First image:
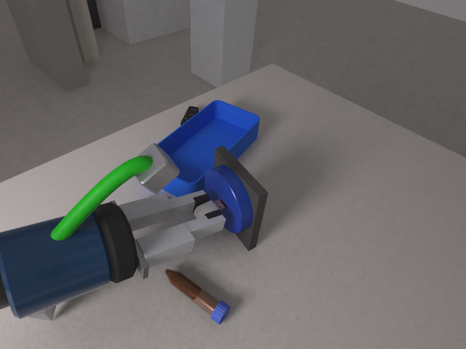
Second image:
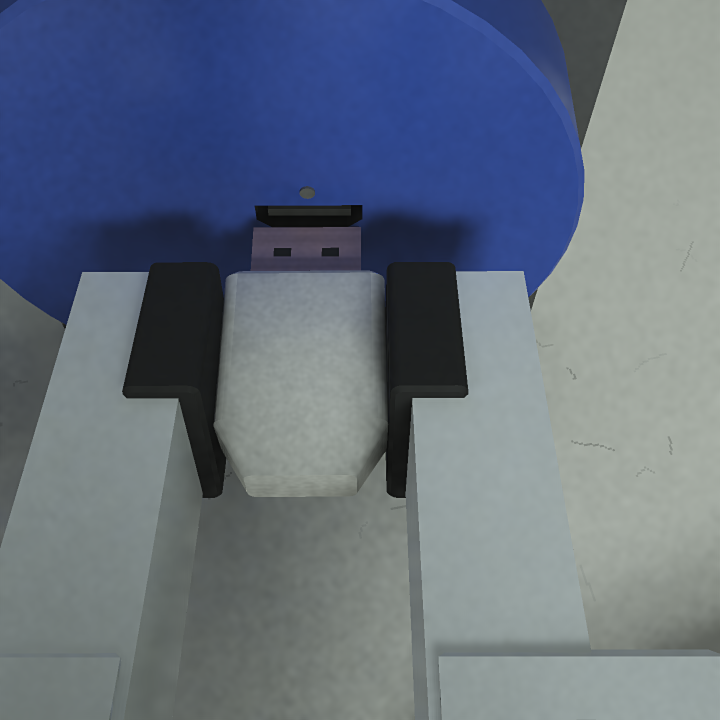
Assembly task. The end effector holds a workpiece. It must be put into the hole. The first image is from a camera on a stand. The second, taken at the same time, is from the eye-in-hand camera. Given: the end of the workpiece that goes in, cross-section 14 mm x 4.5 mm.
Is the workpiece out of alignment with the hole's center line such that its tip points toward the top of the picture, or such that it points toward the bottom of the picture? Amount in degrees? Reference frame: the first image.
0 degrees
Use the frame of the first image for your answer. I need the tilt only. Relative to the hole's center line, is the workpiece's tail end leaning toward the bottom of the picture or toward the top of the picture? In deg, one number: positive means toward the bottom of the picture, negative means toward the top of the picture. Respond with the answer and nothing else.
0
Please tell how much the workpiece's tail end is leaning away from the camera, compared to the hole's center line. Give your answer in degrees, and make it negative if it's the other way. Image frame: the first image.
0
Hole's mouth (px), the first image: [224, 203]
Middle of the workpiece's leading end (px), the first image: [221, 204]
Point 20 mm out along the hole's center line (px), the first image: [210, 210]
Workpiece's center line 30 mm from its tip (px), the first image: [200, 214]
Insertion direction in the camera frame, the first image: [0.83, -0.35, 0.43]
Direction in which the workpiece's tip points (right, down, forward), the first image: [0.83, -0.35, 0.44]
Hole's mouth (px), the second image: [309, 216]
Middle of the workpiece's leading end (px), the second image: [308, 236]
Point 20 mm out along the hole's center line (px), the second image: [305, 344]
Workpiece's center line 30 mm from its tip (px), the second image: [302, 443]
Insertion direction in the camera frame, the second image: [0.00, -0.87, 0.50]
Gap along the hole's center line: 3.4 mm
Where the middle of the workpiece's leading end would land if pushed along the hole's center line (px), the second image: [308, 216]
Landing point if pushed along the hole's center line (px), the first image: [224, 203]
